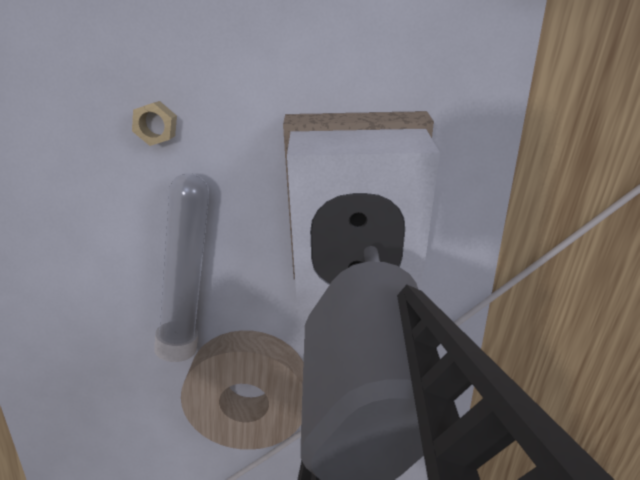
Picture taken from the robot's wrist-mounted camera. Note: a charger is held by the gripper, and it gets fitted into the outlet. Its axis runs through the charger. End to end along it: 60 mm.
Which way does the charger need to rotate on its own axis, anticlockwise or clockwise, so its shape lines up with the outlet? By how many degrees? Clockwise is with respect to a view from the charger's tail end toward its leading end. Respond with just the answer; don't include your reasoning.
Anticlockwise, 29°

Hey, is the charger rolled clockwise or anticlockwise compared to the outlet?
Clockwise

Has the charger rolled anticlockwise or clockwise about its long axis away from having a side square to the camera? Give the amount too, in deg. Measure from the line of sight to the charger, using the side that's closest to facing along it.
Clockwise, 35°

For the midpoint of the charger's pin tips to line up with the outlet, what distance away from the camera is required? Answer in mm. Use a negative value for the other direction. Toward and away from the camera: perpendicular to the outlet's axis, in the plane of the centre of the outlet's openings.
-4.6

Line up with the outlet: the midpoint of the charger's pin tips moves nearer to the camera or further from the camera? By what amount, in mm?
Nearer, 4.6 mm

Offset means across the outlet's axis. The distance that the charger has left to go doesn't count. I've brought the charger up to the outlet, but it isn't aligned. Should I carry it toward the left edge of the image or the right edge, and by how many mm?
The right edge, 1.8 mm

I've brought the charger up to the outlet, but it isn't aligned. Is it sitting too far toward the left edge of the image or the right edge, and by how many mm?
The left edge, 1.8 mm

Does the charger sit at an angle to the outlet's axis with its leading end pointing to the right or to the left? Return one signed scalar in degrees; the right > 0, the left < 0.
0

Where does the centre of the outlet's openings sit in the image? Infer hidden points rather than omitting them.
(357, 244)

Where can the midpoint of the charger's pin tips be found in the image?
(355, 272)

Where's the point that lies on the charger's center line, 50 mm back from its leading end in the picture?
(370, 405)

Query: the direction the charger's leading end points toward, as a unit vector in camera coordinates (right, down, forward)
[0.00, -0.55, 0.84]

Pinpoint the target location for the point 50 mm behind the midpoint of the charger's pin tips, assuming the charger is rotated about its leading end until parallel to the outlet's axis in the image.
(370, 406)

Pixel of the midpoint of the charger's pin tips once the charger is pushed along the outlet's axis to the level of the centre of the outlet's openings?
(353, 256)
